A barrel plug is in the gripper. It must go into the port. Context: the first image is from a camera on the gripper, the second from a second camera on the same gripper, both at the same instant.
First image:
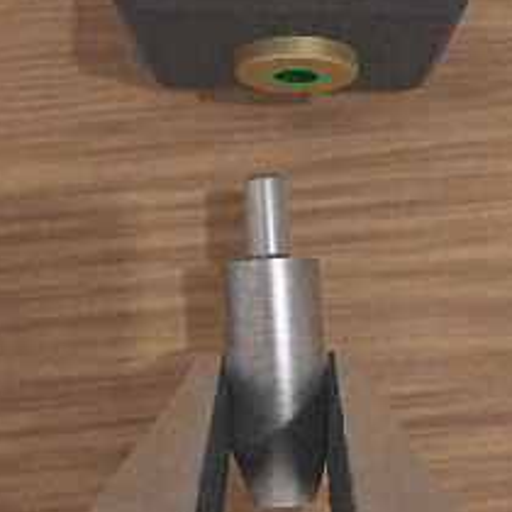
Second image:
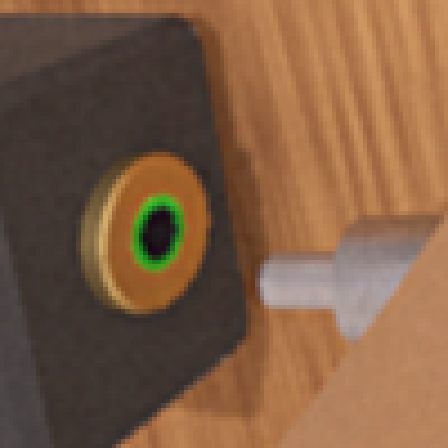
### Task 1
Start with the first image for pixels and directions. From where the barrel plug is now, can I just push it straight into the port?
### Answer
Not yet. Swing the barrel plug's rear end 4° left and 2° towards the camera, pivoting on its tip. Move the barrel plug 3.9 mm right. Then push it straight in.

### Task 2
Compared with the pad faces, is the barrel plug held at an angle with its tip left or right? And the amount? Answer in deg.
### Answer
Left, 4°
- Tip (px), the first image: (264, 175)
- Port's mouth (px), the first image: (296, 76)
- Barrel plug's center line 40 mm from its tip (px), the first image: (284, 500)
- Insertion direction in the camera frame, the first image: [0.01, -0.99, 0.15]
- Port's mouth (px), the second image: (159, 232)
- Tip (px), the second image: (270, 280)
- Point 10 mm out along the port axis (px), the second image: (239, 240)
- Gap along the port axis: 13.0 mm
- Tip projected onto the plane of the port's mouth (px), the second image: (165, 269)
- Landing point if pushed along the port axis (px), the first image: (265, 76)

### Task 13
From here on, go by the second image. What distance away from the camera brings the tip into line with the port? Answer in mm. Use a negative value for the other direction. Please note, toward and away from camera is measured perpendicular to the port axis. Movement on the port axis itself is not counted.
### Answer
-1.8
